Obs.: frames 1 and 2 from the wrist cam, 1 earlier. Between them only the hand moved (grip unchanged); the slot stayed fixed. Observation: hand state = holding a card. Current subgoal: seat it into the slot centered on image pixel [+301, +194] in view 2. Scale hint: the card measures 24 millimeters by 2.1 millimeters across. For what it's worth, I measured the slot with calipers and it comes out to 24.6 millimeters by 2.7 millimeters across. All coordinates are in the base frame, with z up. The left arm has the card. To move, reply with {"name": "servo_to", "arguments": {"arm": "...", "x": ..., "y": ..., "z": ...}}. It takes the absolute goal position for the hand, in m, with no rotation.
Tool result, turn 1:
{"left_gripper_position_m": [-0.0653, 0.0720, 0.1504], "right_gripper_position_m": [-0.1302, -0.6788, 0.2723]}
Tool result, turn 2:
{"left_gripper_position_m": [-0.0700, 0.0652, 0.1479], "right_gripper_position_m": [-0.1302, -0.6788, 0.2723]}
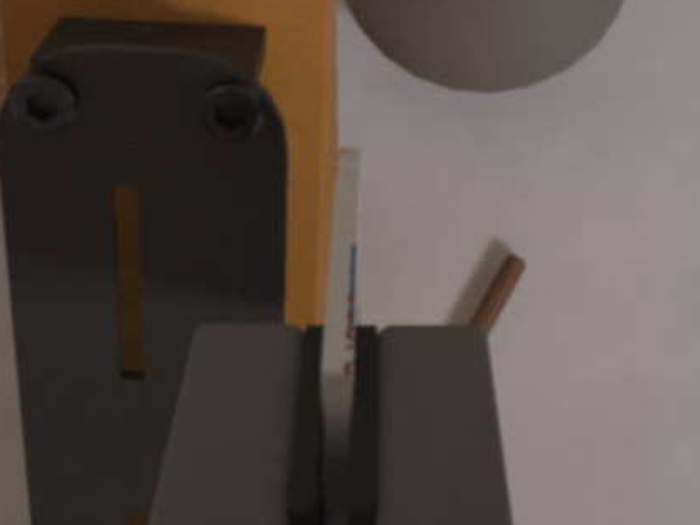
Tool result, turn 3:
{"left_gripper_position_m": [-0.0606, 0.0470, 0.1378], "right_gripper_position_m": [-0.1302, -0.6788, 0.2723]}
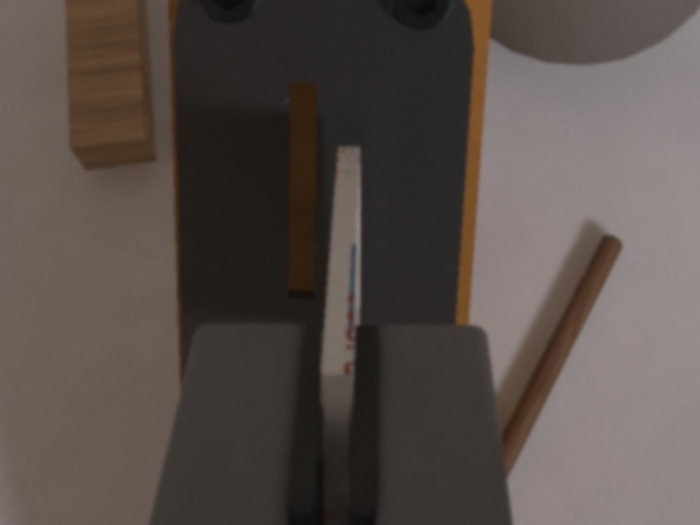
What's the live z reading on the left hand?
0.1378
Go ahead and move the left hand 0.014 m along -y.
{"name": "servo_to", "arguments": {"arm": "left", "x": -0.0606, "y": 0.0330, "z": 0.1378}}
